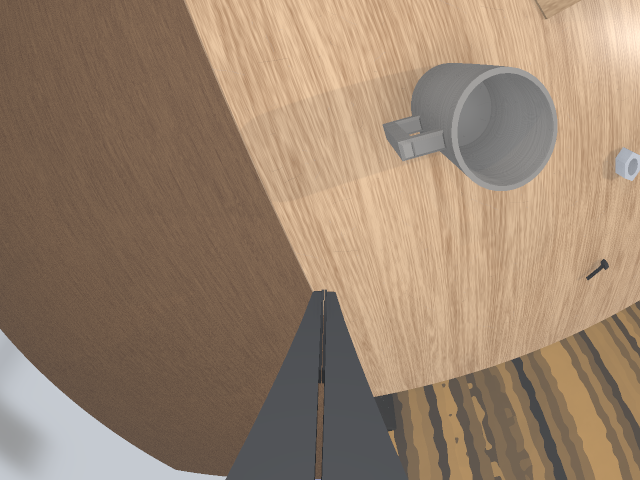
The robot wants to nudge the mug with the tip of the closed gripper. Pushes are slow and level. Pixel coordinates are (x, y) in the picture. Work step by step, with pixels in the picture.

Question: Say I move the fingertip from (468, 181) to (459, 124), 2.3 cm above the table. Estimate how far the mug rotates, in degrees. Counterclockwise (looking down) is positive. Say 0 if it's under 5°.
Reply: Center of mass: (465, 117)
Looking along the push, its line passes 0.1 cm left of the center of mass.
That leaves almost no lever to turn it.
Answer: 0
